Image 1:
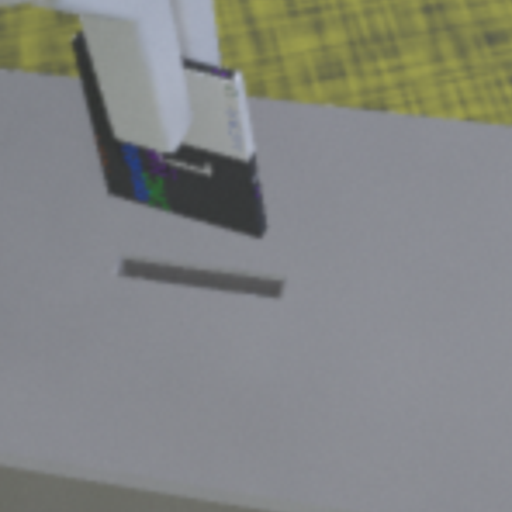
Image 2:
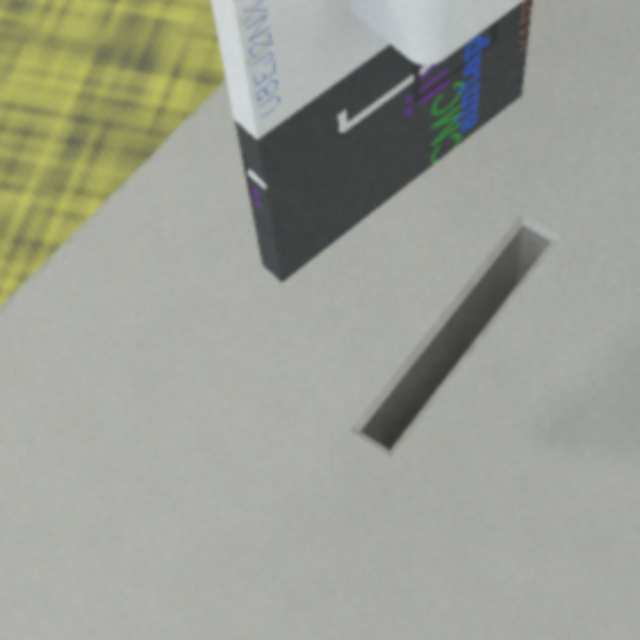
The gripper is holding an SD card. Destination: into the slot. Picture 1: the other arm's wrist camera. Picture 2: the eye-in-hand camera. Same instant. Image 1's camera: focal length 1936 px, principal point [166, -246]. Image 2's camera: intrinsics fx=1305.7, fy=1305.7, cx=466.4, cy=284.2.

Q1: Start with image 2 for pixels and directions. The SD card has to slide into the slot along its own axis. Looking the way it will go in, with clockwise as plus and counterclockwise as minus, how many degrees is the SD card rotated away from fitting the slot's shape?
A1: +11°
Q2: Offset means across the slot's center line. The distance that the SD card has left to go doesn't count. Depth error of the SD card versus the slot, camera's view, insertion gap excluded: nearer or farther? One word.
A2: farther
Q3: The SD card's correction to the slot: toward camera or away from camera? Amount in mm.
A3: Toward camera, 1.2 mm.
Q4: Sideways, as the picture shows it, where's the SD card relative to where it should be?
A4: Too far left
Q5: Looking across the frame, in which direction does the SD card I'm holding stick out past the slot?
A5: To the left.
